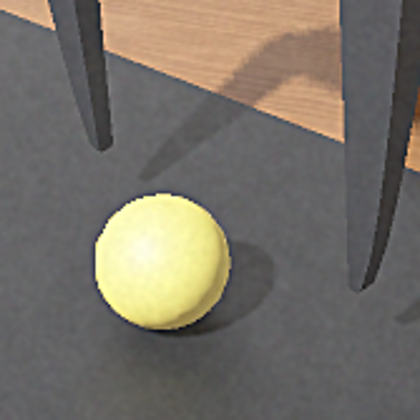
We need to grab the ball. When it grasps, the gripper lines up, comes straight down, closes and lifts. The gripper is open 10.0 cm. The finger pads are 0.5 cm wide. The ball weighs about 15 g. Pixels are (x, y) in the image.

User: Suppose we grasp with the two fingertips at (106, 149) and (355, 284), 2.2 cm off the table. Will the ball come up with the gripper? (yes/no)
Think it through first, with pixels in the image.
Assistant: Way in: clear.
Between the pads: nothing. They close 0.3 cm to the side of it.
Answer: no
